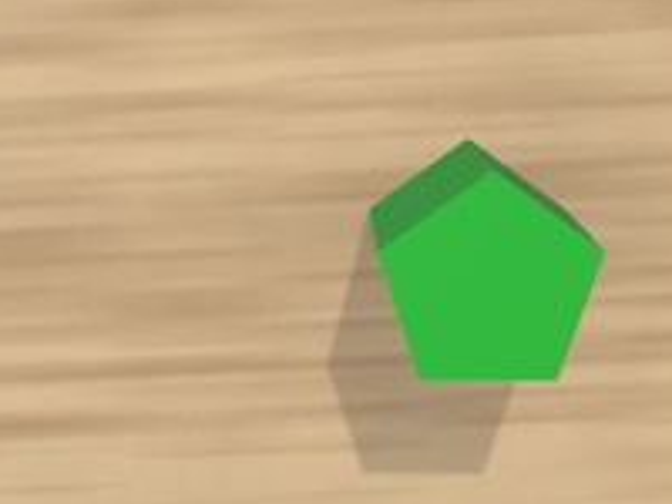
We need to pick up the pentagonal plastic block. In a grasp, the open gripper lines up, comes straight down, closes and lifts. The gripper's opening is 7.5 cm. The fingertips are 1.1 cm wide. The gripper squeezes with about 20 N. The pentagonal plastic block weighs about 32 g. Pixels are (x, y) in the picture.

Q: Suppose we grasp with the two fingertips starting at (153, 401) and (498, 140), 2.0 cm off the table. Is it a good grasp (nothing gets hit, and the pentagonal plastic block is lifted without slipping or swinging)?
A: No.
